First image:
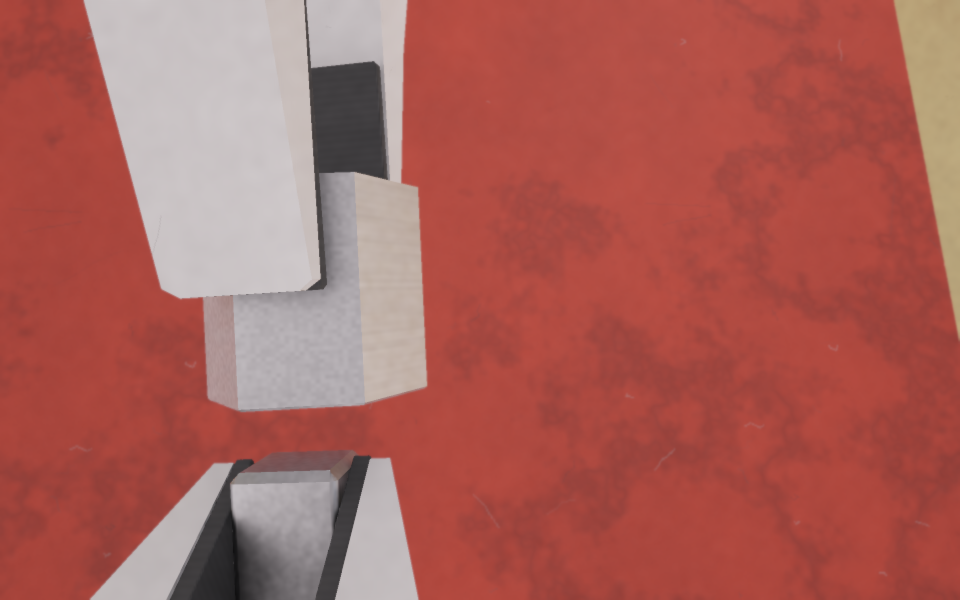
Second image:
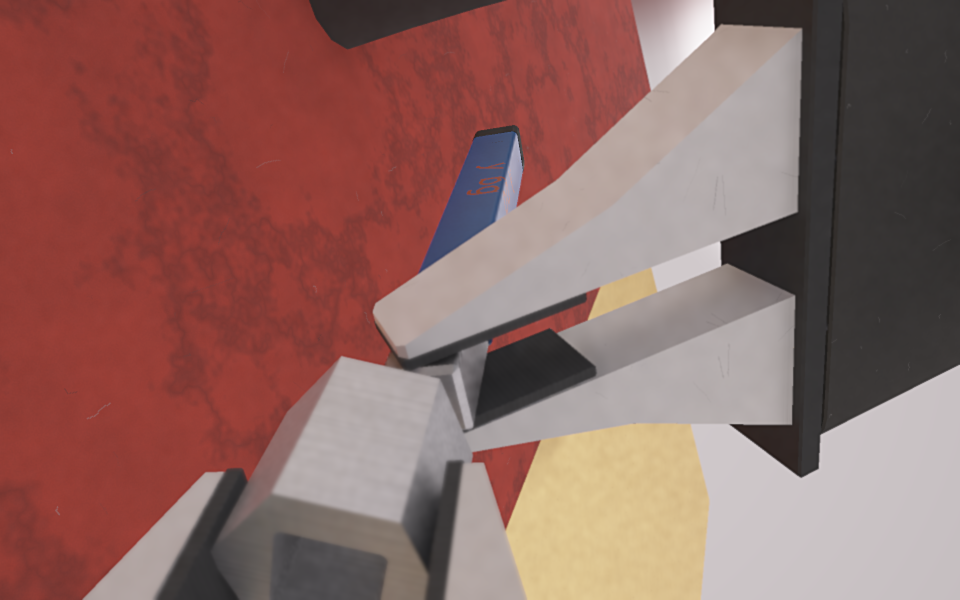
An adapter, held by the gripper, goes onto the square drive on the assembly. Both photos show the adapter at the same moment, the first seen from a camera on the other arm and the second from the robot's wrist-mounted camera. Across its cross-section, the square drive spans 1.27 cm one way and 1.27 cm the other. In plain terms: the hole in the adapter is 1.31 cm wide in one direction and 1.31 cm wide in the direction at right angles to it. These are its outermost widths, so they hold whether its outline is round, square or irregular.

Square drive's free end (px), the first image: (299, 460)
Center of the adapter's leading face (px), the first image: (318, 394)
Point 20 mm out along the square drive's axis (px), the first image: (291, 297)
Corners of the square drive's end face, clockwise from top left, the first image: (238, 473), (272, 452), (352, 449), (330, 470)
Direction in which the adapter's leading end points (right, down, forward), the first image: [0.05, 1.00, 0.00]
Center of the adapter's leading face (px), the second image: (380, 432)
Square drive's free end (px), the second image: (426, 404)
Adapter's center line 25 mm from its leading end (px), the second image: (330, 570)
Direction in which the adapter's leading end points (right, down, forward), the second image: [0.11, -0.49, 0.87]
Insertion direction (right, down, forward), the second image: [0.11, -0.49, 0.87]
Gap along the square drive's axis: 7.3 mm
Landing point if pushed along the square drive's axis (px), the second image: (391, 401)
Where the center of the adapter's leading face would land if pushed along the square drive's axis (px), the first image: (321, 450)
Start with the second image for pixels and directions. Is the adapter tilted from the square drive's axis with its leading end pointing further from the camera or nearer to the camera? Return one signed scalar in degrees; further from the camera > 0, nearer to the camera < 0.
0
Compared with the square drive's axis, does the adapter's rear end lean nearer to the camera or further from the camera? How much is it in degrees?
0 degrees
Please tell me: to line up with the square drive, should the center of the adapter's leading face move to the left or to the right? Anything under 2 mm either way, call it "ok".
Right
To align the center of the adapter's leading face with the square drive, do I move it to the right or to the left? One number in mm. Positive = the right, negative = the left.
+5.4
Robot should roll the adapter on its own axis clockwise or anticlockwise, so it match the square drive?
anticlockwise
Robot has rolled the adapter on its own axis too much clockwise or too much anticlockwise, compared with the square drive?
clockwise
